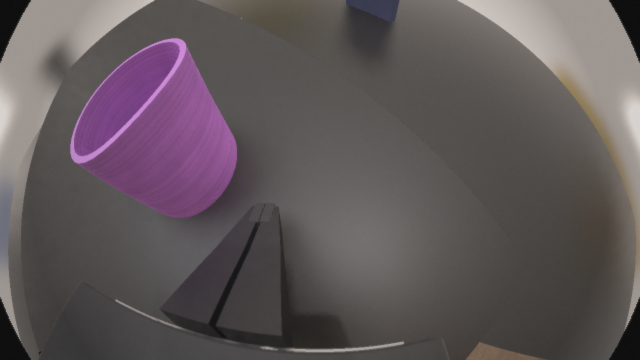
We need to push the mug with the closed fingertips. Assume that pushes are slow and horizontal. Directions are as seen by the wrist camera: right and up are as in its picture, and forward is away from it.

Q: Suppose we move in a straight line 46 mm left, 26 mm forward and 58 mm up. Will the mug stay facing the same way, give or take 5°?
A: No

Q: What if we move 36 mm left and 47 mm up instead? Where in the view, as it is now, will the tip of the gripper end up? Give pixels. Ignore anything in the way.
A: (210, 135)

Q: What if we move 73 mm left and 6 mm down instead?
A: (165, 220)

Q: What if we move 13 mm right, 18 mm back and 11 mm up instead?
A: (285, 201)
